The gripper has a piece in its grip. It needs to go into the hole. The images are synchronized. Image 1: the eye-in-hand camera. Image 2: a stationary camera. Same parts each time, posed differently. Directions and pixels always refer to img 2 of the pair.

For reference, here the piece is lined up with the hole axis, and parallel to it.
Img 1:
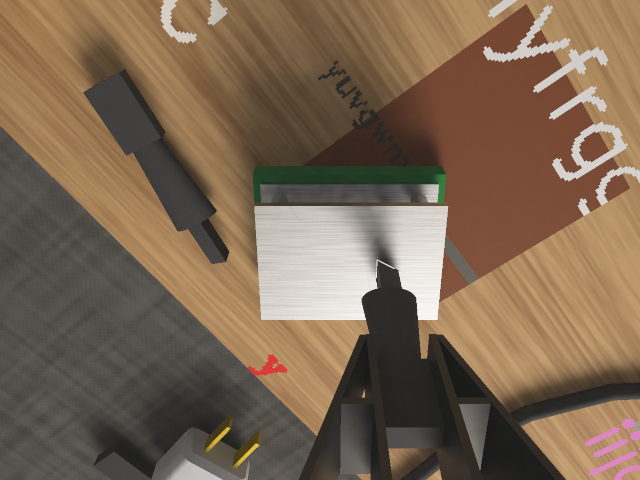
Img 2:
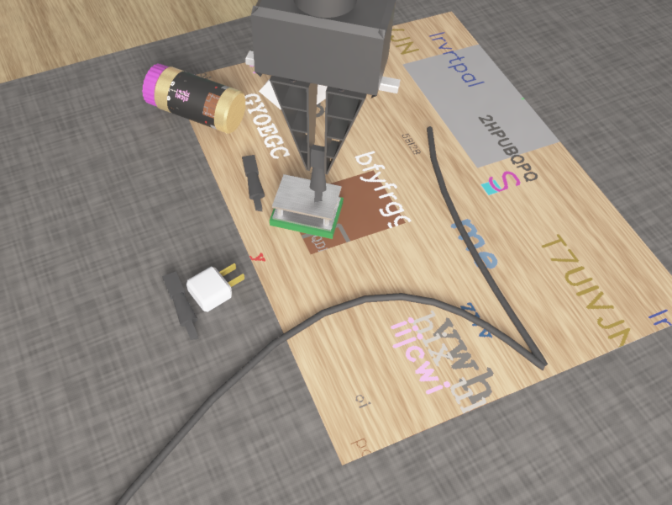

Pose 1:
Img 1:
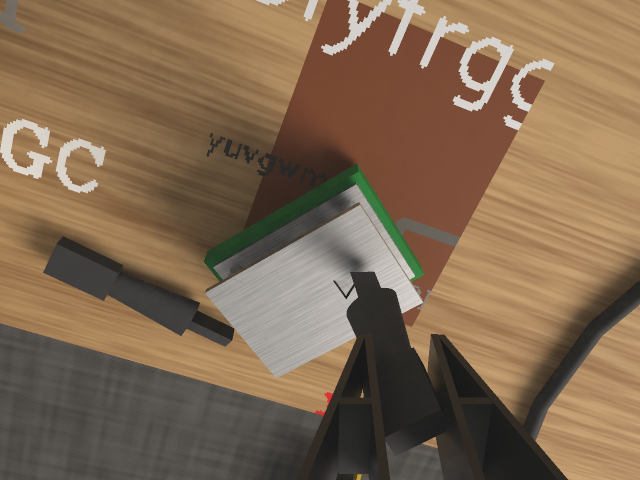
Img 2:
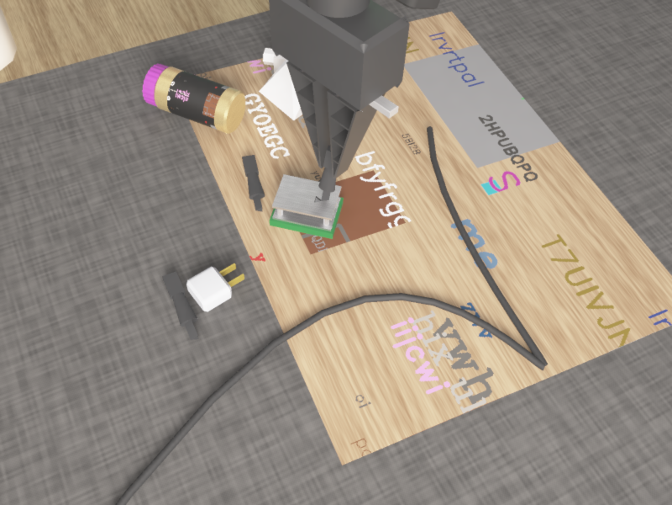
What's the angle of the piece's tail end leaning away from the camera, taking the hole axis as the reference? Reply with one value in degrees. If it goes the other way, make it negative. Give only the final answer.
-2.2
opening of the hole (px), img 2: [317, 199]
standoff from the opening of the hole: 1.8 mm

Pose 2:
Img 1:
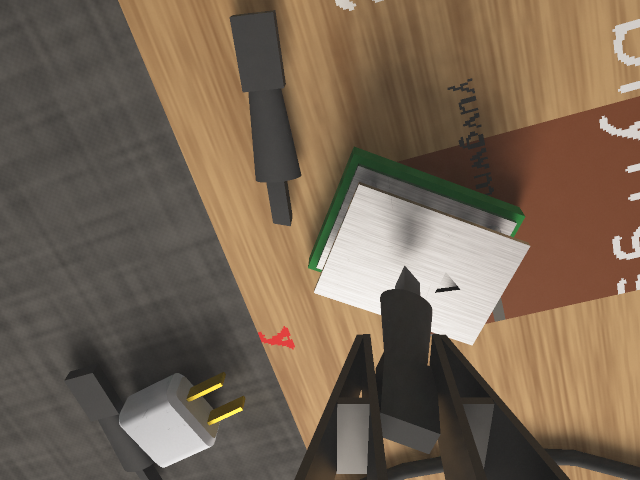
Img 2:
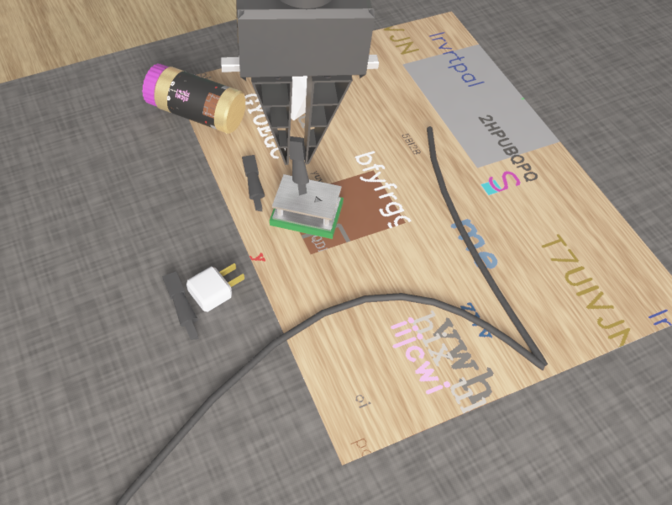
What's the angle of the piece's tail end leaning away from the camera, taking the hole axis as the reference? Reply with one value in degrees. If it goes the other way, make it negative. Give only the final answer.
+1.2
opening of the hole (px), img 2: [317, 199]
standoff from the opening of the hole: 4.6 mm

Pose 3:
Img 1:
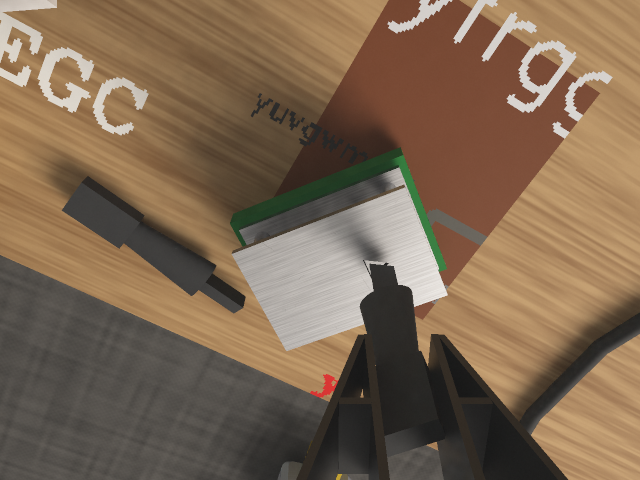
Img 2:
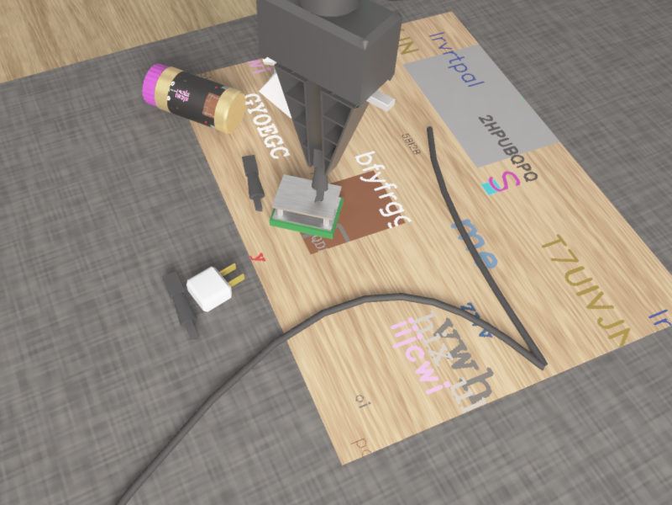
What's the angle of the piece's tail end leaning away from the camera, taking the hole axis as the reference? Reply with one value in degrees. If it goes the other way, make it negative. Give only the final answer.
-0.8
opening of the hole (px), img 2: [317, 199]
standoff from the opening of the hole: 1.9 mm
